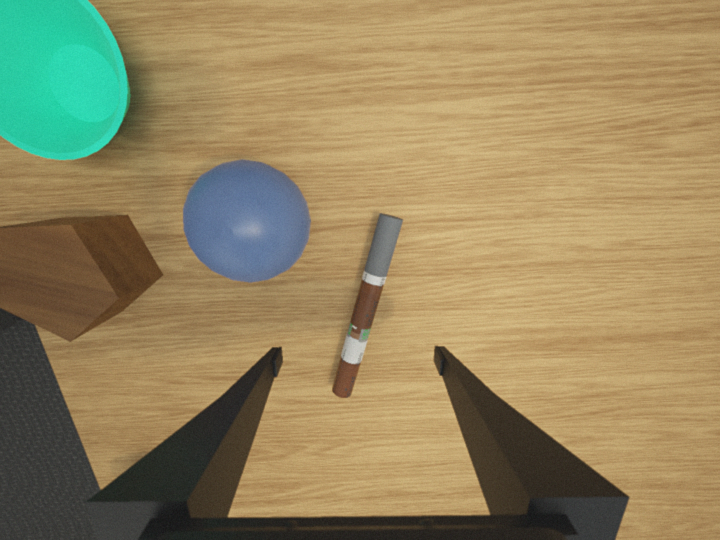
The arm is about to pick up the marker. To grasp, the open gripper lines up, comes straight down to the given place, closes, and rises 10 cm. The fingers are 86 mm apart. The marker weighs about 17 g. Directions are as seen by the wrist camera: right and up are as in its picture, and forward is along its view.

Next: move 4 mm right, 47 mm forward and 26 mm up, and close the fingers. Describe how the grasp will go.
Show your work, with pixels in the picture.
Open fingertips: [305, 299] and [424, 299]
Their height above the table: 5 mm
Way in: clear.
The fingers overlap it by 11 mm from their tips.
Width at the pads: 18 mm
Once gripped, the pads press on it about 5° from head-on.
Weight: about 17 g
Center of mass: [364, 310], 8 mm horizontally from the middle of where it's gripped
The pads can hold that.
Answer: It's held firmly, and lifts cleanly.
